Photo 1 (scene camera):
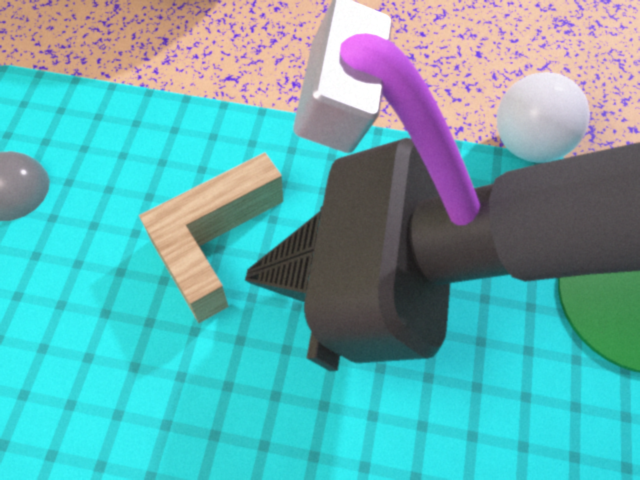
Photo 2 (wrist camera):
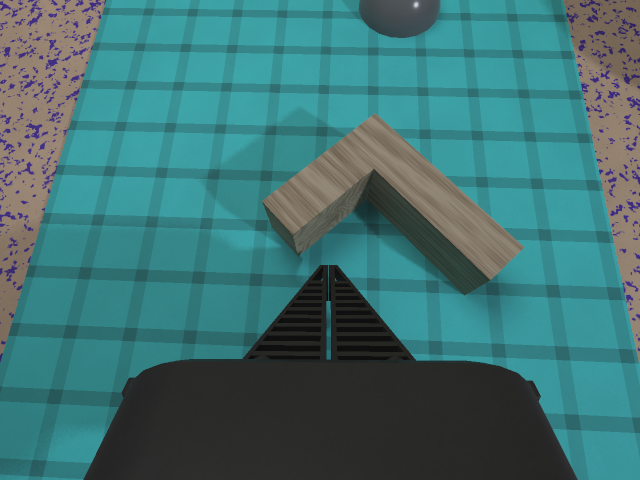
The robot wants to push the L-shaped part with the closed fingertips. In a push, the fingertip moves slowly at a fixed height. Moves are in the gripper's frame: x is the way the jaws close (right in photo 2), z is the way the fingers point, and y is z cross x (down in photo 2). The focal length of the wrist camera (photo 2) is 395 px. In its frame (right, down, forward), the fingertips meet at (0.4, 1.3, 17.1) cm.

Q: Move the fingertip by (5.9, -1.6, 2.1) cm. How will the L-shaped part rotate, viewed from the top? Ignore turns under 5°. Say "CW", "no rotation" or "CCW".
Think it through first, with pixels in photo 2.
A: The push goes from (328, 269) to (458, 212).
In photo 2, it goes mostly right.
The center of mass is at (384, 203).
The push's line passes below the center of mass.
Pushing right, below the center of mass, turns it counterclockwise.
Answer: CCW

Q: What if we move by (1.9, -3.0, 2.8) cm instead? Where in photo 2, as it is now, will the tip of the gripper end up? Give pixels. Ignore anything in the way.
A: (370, 178)
